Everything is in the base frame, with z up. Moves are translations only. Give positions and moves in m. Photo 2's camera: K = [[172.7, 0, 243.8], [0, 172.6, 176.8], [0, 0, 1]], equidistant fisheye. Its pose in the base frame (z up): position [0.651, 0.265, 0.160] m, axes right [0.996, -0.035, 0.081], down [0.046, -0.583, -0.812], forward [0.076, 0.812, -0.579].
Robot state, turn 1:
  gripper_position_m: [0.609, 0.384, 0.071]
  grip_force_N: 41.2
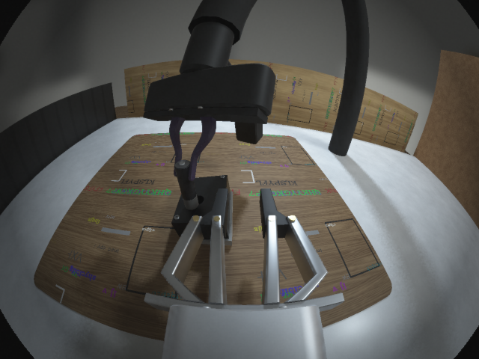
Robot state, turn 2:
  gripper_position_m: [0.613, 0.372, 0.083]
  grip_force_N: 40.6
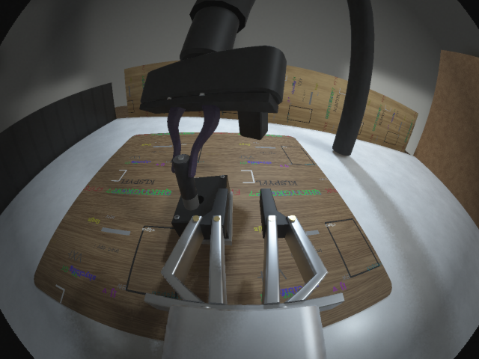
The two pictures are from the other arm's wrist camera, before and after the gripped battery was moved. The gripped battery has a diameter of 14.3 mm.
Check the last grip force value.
40.6 N
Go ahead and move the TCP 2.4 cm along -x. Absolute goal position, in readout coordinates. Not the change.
[0.589, 0.372, 0.083]
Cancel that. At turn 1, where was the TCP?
[0.609, 0.384, 0.071]
